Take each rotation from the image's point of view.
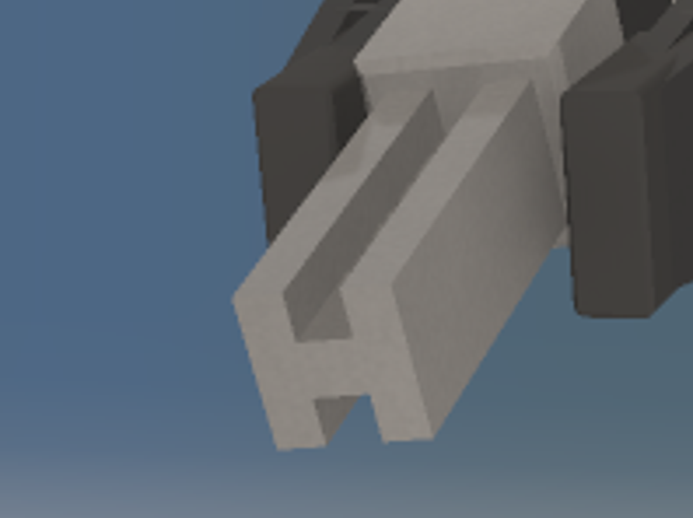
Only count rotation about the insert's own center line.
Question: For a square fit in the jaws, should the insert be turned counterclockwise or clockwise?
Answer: clockwise
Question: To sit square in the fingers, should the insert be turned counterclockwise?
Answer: no
